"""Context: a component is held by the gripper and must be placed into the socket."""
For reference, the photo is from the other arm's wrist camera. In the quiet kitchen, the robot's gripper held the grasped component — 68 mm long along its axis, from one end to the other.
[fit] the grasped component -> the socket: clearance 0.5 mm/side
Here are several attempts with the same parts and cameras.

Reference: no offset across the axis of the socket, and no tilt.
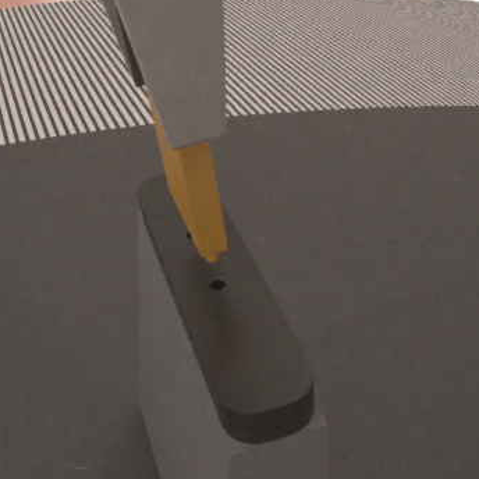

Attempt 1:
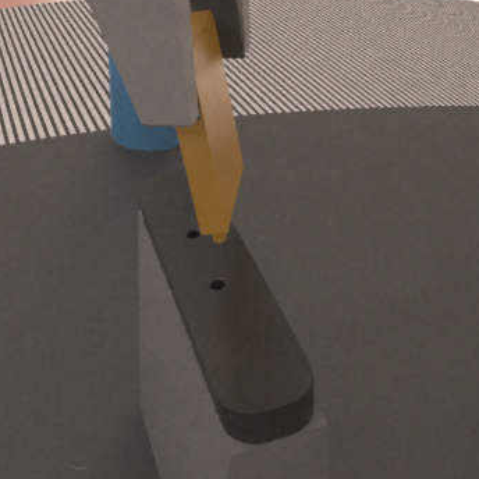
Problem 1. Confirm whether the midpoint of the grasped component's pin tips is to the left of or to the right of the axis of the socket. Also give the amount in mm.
Right, 10.3 mm
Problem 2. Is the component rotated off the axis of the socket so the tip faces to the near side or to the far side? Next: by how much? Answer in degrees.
Near side, 2°
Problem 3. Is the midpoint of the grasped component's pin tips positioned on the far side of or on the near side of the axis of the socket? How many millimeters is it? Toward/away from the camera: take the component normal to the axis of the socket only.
Far side, 8.0 mm
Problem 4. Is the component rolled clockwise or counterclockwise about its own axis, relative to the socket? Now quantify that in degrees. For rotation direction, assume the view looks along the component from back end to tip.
Clockwise, 25°
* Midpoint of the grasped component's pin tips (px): [226, 213]
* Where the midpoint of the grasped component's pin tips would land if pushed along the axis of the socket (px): [231, 239]
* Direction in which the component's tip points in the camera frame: [0.24, 0.68, 0.69]
